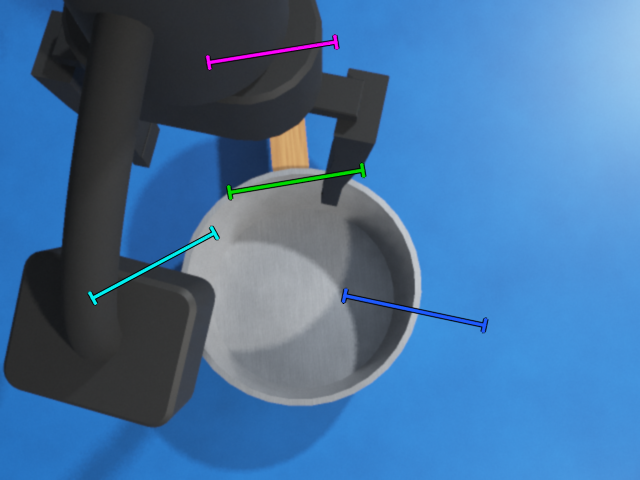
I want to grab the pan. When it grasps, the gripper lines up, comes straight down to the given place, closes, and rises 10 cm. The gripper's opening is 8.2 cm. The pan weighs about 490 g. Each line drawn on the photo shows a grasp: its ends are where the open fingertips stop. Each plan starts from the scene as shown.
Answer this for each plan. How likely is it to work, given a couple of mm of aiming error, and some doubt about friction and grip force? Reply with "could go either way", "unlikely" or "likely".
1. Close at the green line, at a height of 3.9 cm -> unlikely
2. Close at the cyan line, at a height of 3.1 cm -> unlikely
